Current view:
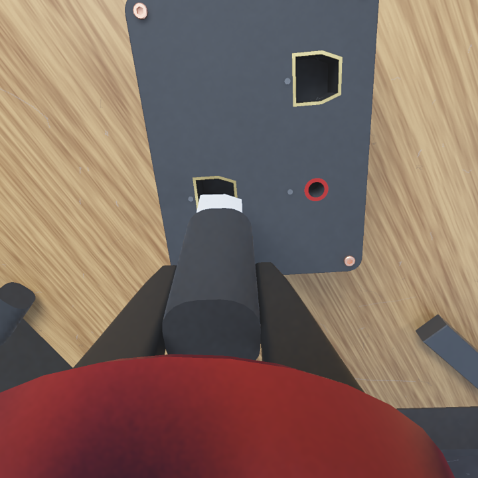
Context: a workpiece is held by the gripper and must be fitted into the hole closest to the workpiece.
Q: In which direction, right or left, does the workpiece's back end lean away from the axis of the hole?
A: right
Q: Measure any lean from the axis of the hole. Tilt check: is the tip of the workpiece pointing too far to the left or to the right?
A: left
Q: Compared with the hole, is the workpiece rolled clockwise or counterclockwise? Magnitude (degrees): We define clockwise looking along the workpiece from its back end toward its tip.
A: clockwise, 3°
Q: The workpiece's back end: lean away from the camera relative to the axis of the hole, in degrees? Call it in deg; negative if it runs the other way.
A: 6
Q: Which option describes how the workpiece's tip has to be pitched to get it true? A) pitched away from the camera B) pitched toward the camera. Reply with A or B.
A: A
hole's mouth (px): [216, 196]
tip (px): [222, 212]
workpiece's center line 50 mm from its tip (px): [214, 312]
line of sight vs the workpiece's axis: 26°
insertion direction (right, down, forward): [0.03, -0.40, 0.92]
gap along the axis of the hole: 17.5 mm
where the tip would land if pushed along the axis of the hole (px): [225, 198]
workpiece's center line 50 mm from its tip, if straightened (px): [204, 290]
